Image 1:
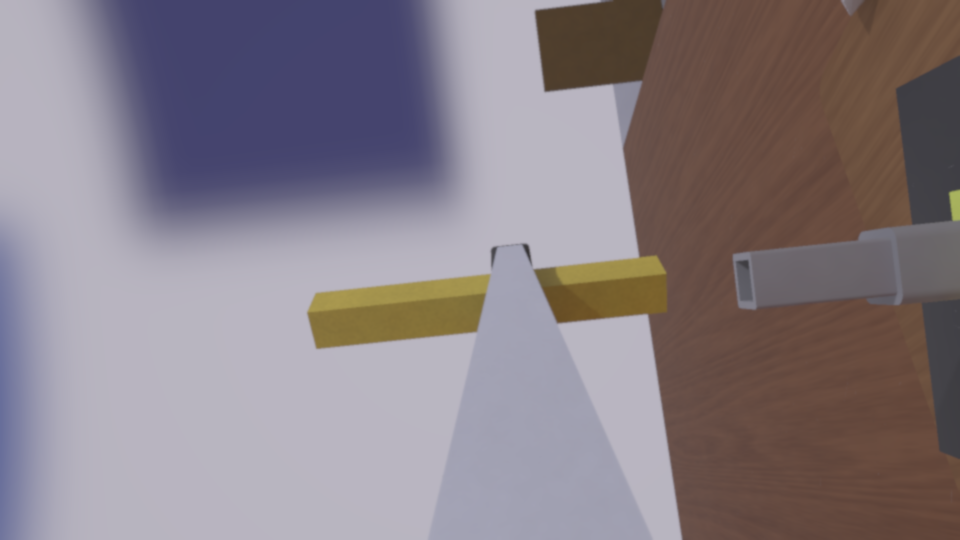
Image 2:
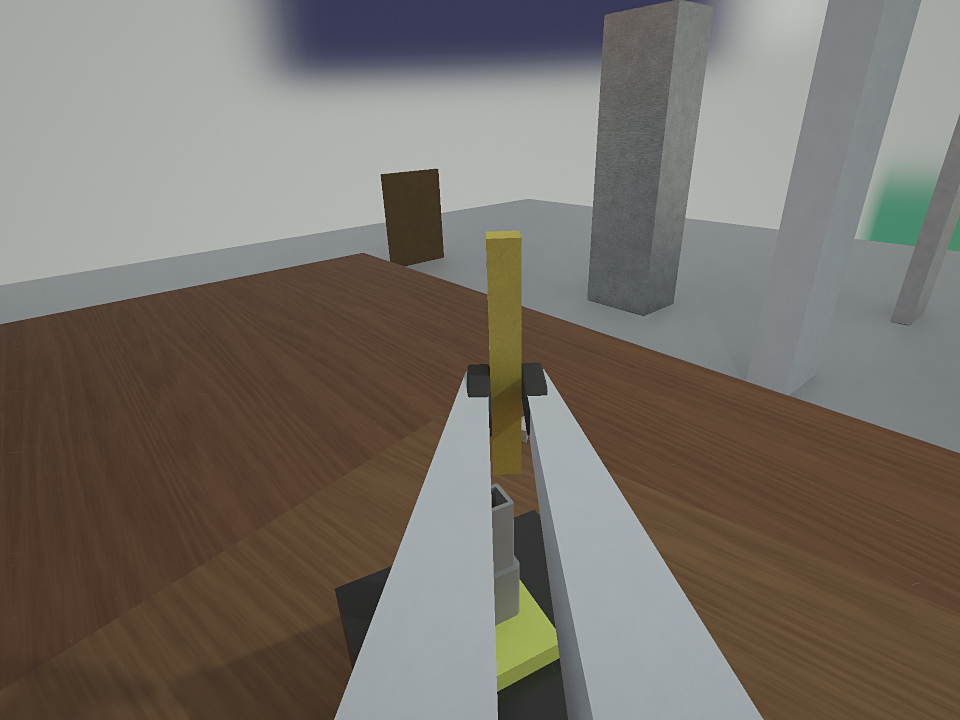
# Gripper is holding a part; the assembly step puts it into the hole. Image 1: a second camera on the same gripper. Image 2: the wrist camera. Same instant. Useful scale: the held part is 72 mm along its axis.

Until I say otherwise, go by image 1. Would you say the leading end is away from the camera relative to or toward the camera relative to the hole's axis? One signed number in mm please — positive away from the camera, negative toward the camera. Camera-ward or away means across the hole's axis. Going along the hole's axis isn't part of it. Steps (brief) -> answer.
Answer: Image 1: leading end at (661, 283), hole at (744, 280)
Image 2: leading end at (506, 465), hole at (490, 498)
Let g be the gap along the axis, d the offset away from image 1's camera, and s the offset downward in image 1
s ≈ -1.2 mm
In image 1 it looks 15.7 mm out along the axis: 0.95 g + 0.3 d = 15.7
In image 2 it looks 5.3 mm across the axis (right is positive): -0.47 d - 0.88 s = 5.3
Solving: g = 19.4 mm, d = -9.0 mm
Answer: -9.0
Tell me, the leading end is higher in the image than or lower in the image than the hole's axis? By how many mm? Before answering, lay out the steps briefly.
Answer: Leading end at (661, 283), hole at (744, 280)
Gap along the axis ≈ 19.3 mm
Pushed straight in, it lands at (757, 273)
Its miss has a component of 5.8 px up in the image
Scale that way ≈ 4.79 px/mm
Offset = 5.8 / 4.79 = 1.2 mm
Answer: 1.2 mm higher
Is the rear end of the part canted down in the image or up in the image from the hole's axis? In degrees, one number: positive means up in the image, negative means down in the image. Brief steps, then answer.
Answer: Leading end at (661, 283)
50 mm back along its center line: (419, 309)
If it were straight, that would be at (419, 308)
The difference has a component of 1.2 px down in the image
At about 4.83 px/mm, that's 1.2 / 4.83 = 0.2 mm
Its rear end leans asin(0.2 / 50) = 0° that way
Answer: 0
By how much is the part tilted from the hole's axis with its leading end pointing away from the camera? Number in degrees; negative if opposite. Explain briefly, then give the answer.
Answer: Leading end at (661, 283)
50 mm back along its center line: (419, 309)
If it were straight, that would be at (419, 308)
The difference has a component of 0.1 px toward the camera
At about 0.68 px/mm, that's 0.1 / 0.68 = 0.1 mm
Its rear end leans asin(0.1 / 50) = 0° that way
Answer: 0
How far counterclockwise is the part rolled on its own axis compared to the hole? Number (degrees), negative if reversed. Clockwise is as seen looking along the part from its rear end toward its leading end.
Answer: -27
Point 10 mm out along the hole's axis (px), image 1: (697, 285)
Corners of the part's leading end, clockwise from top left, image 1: (656, 255), (666, 273), (666, 312), (656, 292)
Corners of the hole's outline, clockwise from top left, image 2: (473, 494), (495, 486), (508, 501), (484, 510)
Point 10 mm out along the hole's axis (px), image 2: (489, 474)
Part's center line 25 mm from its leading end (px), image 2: (505, 395)
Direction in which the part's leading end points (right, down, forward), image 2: [0.04, 0.90, 0.43]
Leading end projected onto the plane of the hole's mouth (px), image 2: (507, 513)
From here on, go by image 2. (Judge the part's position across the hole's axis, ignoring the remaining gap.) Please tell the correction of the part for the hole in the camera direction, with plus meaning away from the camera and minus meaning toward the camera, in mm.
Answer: +7.3 mm
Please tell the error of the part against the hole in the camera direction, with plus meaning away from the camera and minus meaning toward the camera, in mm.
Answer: -7.3 mm
